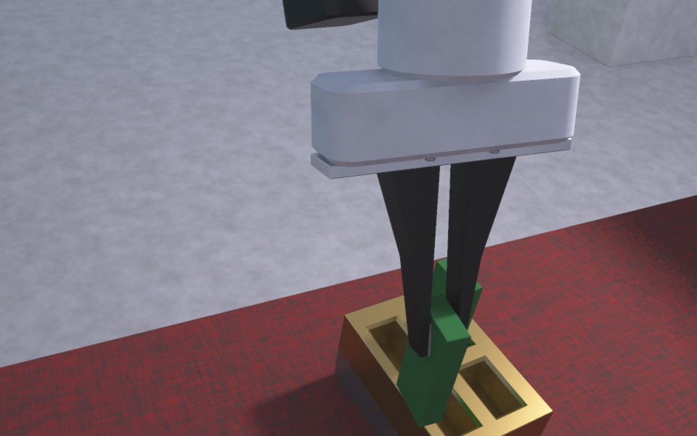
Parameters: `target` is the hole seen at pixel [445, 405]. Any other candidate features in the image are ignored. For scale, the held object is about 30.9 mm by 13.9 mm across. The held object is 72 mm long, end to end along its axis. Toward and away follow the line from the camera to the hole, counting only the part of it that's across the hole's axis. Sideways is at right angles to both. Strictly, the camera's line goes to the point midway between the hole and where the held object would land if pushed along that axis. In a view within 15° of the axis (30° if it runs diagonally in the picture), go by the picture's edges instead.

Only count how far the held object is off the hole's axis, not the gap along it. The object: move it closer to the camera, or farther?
Farther
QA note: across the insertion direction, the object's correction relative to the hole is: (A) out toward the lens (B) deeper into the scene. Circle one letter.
B
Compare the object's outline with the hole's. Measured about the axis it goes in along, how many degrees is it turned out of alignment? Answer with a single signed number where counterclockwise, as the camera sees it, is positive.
-8 degrees
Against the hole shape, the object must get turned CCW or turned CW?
CCW
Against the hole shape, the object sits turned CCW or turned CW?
CW
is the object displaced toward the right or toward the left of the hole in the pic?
toward the left
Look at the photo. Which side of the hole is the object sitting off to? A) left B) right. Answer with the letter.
A
